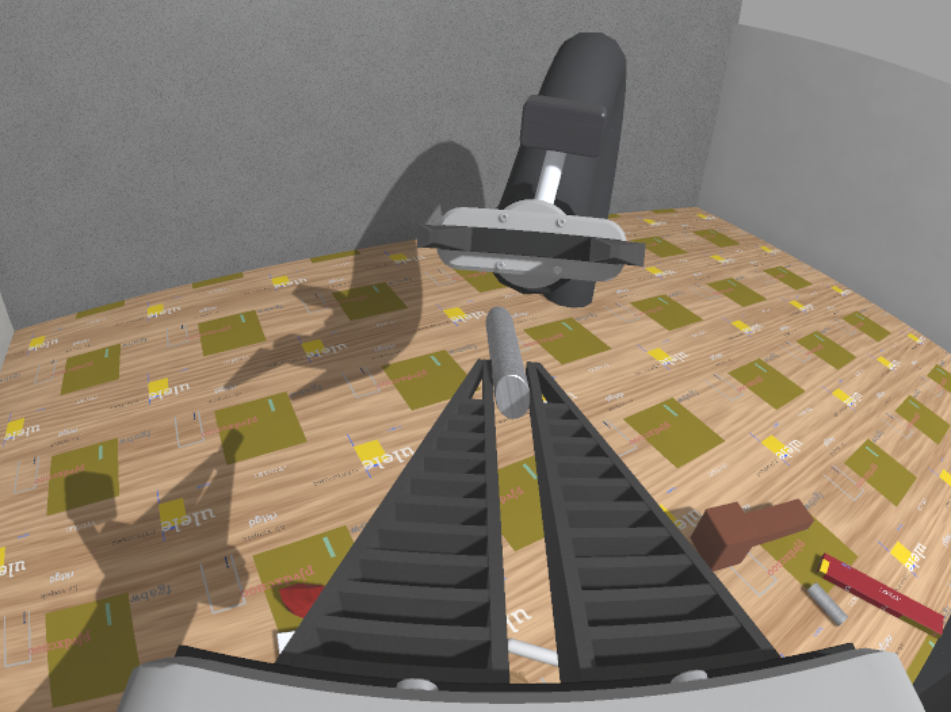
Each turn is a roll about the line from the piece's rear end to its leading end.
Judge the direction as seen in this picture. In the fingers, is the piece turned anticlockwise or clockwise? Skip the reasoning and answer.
Anticlockwise
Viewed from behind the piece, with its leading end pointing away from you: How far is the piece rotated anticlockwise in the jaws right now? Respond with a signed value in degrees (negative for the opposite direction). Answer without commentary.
+14
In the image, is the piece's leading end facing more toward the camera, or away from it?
Away
